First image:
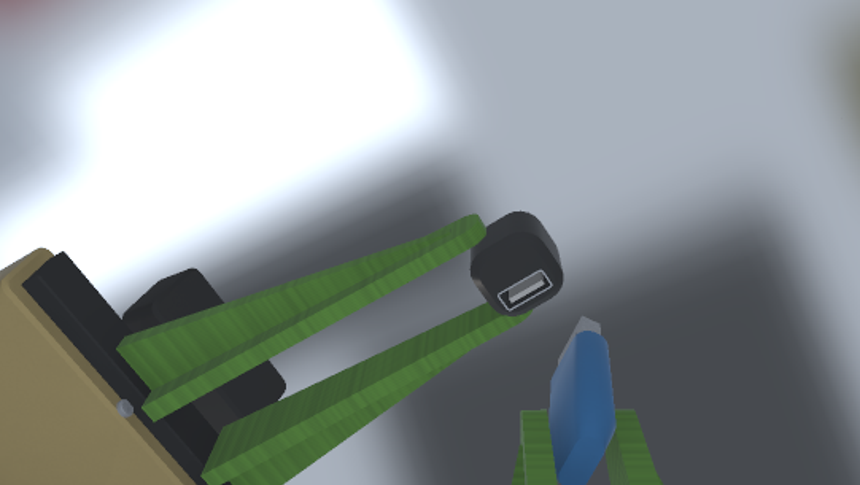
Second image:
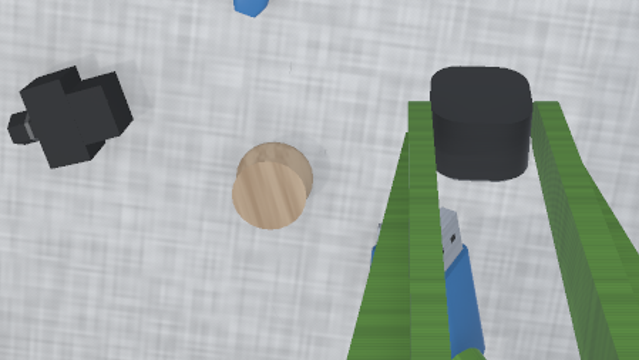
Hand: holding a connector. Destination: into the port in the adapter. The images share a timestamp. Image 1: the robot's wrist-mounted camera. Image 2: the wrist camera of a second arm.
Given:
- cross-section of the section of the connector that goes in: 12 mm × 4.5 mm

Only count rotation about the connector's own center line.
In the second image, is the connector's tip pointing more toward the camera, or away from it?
toward
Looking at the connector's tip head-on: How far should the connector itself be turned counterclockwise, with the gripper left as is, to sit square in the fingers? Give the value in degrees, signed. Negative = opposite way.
-25
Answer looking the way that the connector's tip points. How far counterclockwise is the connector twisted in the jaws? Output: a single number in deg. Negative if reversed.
-25
